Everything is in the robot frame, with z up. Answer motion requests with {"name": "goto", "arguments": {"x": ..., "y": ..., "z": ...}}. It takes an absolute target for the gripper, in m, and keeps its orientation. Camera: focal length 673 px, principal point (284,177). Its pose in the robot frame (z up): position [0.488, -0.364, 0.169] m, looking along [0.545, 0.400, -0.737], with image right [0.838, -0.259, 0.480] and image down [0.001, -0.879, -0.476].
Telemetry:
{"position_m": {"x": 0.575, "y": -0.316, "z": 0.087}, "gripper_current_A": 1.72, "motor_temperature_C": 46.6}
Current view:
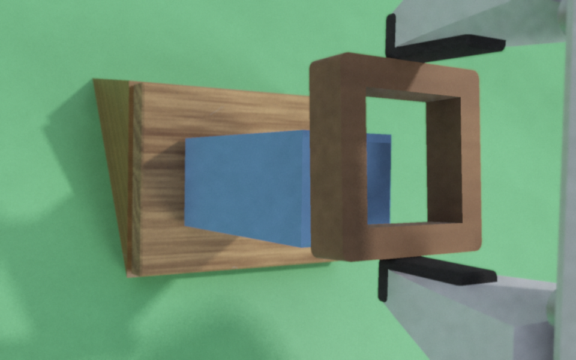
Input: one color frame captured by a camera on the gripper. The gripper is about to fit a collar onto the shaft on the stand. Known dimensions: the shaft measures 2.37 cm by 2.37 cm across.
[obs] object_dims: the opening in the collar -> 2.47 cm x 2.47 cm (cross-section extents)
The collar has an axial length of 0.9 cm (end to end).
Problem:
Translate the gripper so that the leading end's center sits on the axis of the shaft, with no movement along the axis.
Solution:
{"name": "goto", "arguments": {"x": 0.575, "y": -0.321, "z": 0.084}}
